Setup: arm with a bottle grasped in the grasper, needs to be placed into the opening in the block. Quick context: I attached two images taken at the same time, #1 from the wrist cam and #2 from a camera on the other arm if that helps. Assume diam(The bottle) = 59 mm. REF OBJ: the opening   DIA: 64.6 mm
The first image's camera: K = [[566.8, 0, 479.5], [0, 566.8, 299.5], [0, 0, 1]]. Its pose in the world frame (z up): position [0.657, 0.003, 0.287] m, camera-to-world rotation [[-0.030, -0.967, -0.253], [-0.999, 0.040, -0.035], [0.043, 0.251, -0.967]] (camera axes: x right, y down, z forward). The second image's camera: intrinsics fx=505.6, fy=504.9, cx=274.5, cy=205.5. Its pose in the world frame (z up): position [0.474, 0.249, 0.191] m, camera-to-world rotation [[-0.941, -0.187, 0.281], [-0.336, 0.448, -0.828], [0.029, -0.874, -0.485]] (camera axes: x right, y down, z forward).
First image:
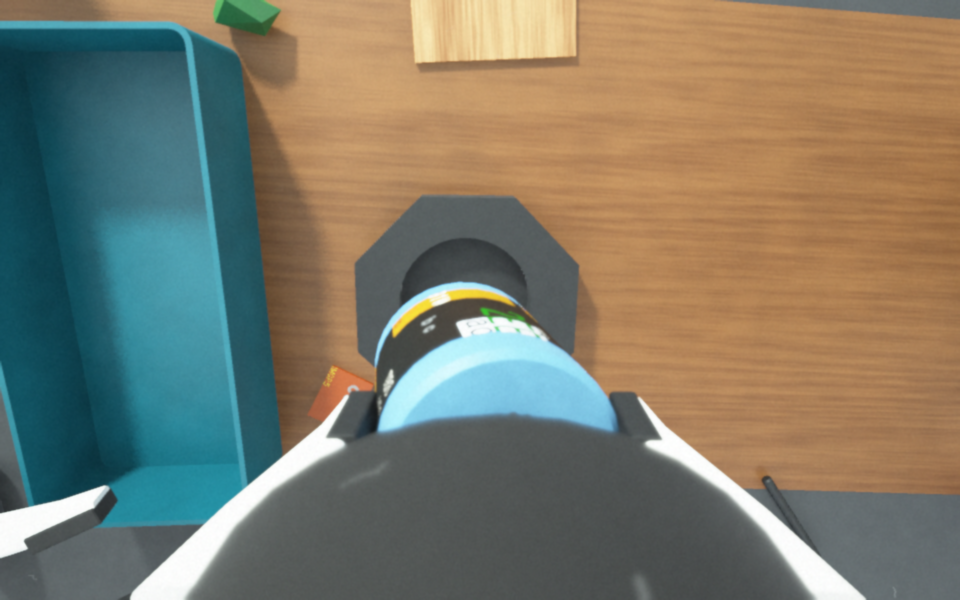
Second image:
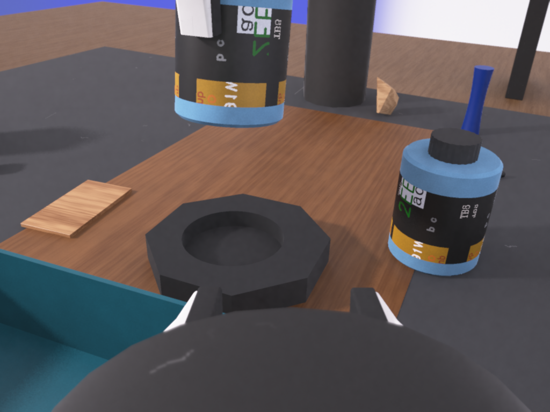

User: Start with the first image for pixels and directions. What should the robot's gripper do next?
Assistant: Tilt the bottle's back end 8° left, pivoting on its leading end. Shift the bottle 3.3 mm right. Then guide it straight in.

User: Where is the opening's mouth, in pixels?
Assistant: [465, 303]

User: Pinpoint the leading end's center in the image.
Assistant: [460, 362]

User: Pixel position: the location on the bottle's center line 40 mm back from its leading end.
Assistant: [480, 411]

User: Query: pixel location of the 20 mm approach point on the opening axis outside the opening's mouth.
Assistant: [466, 314]

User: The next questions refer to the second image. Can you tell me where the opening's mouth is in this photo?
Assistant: [233, 236]

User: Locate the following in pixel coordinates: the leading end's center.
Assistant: [229, 116]

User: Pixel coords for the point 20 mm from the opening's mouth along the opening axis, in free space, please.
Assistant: [232, 208]

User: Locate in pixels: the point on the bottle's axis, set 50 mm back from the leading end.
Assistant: [233, 19]

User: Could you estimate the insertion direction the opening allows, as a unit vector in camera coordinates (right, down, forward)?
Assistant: [-0.03, 0.87, 0.48]

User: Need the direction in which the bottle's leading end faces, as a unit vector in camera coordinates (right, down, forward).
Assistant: [-0.08, 0.93, 0.37]

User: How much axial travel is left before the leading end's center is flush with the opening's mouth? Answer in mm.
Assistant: 80.4 mm

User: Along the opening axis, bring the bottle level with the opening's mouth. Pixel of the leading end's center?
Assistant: [231, 238]

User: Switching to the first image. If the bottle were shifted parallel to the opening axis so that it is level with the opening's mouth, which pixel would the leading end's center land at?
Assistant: [458, 304]
